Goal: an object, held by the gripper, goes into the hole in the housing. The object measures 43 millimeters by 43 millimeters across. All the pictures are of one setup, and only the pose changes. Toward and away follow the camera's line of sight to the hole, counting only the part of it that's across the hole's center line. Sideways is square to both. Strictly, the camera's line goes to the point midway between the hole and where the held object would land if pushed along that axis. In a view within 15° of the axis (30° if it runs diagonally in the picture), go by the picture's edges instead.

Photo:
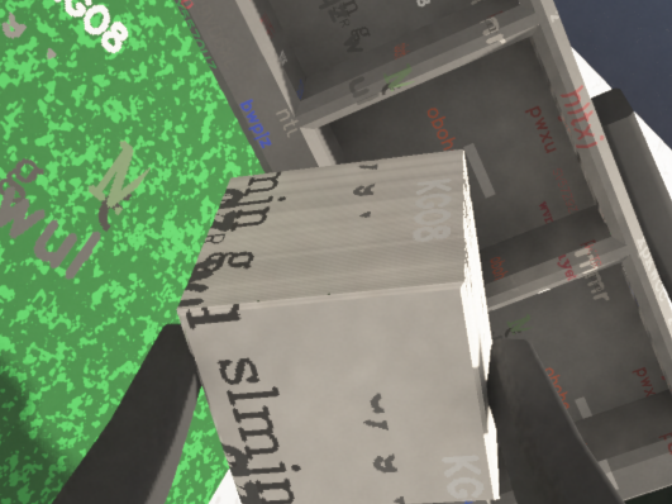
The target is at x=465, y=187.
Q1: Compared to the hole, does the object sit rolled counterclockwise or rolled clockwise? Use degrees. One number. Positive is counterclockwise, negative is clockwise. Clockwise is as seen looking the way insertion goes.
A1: -15
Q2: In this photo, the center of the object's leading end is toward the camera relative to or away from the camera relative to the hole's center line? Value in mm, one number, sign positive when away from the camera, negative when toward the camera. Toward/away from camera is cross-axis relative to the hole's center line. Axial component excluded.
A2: +10.4
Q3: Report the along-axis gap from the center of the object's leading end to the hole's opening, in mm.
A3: 7.9

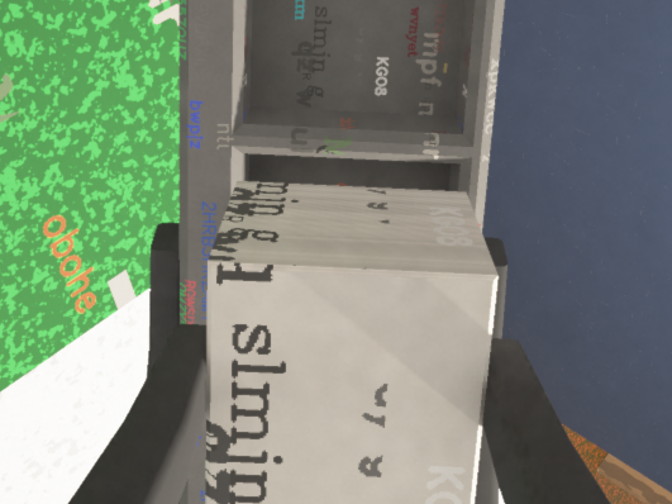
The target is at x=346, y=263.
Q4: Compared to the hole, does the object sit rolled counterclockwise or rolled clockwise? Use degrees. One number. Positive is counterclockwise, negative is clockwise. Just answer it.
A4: 0
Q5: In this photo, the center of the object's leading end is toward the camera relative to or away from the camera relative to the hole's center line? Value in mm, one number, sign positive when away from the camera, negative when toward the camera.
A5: 0.0
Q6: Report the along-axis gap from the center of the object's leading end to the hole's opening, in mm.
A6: 14.1

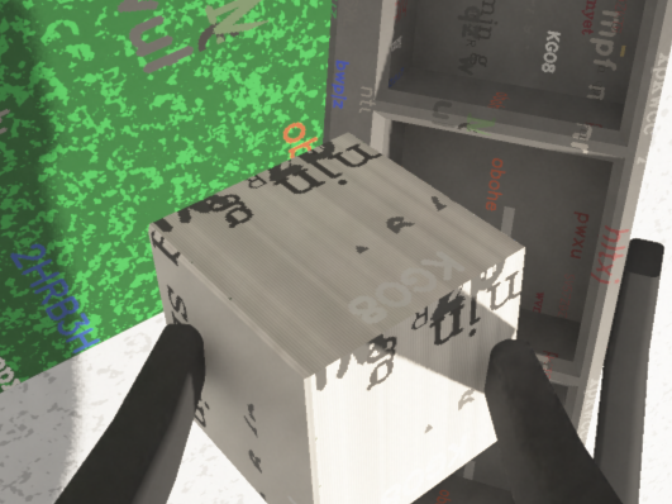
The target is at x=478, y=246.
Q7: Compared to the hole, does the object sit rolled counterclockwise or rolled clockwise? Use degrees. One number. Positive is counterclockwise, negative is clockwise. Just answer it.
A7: -2
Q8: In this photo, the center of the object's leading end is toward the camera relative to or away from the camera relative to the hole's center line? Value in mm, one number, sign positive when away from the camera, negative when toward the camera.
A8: -1.2
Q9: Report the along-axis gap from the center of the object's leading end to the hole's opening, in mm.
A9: 22.3

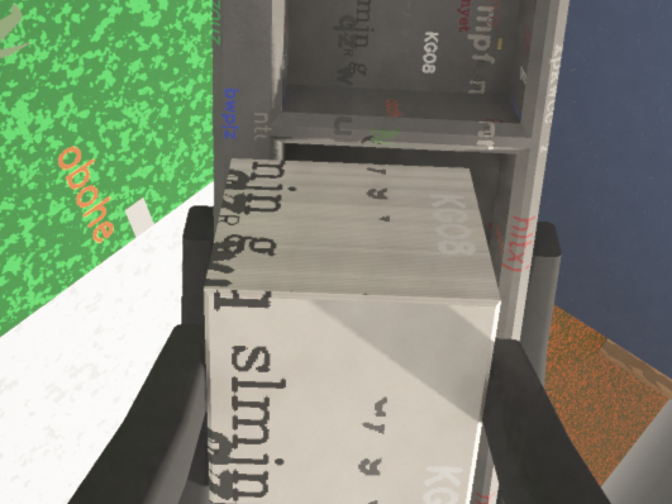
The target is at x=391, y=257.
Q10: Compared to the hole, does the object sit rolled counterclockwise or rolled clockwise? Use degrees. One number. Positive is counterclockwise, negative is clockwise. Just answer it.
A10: 0
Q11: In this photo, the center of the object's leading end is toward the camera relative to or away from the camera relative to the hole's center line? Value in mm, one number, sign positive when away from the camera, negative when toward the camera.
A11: -1.5
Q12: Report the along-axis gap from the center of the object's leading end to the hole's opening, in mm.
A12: 3.7

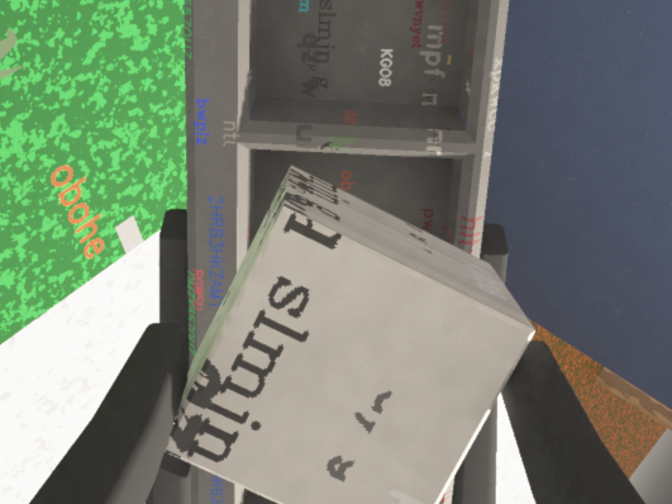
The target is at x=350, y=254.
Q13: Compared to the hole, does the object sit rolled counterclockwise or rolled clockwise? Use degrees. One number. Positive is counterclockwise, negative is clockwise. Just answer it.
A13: -24
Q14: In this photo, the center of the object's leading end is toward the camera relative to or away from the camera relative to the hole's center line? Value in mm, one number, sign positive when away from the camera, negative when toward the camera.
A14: +2.2
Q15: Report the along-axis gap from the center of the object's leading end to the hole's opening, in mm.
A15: 20.1

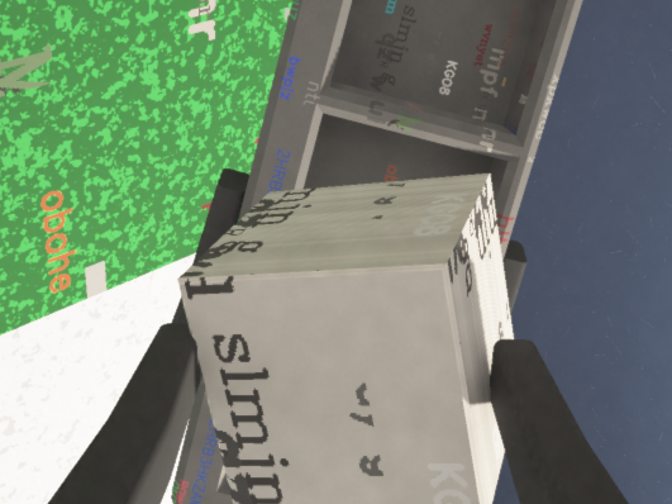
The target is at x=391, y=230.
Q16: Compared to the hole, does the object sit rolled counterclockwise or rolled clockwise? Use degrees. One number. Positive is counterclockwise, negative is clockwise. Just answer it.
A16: +24
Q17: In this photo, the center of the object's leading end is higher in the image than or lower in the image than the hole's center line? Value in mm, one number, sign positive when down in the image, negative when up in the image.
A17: +1.2
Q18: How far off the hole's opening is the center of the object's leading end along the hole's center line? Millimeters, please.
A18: Unclear when looking along the axis: probably 34 to 58 mm. A side view would help.

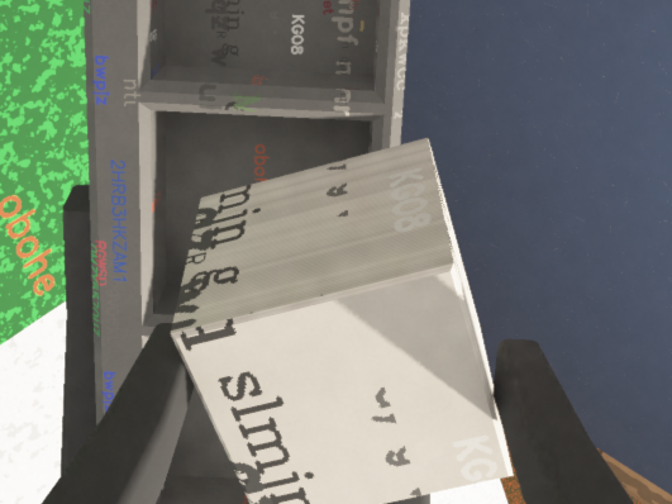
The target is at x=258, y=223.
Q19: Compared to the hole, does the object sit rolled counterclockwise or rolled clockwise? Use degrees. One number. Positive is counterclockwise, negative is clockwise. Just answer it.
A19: +19
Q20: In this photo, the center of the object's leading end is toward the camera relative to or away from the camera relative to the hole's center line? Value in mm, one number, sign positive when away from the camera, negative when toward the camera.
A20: +0.4
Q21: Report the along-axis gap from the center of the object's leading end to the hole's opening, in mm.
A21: 13.9

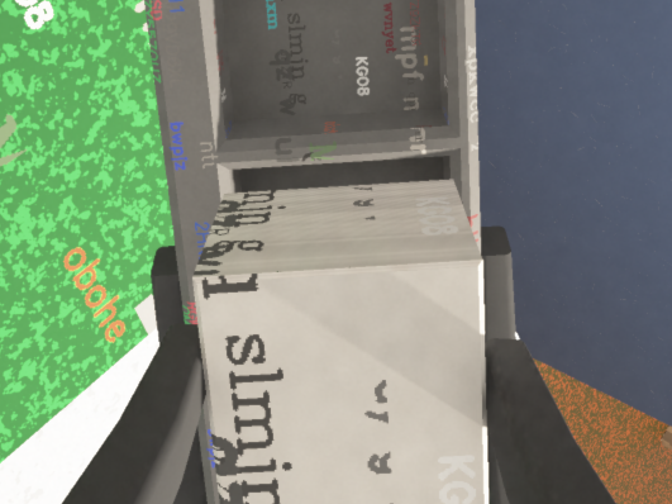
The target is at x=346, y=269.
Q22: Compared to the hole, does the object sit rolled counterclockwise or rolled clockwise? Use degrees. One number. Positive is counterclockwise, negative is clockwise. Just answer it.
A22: 0
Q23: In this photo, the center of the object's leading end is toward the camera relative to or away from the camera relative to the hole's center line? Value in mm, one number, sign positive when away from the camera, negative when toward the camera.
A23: -0.1
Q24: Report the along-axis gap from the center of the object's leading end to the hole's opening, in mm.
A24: 11.4
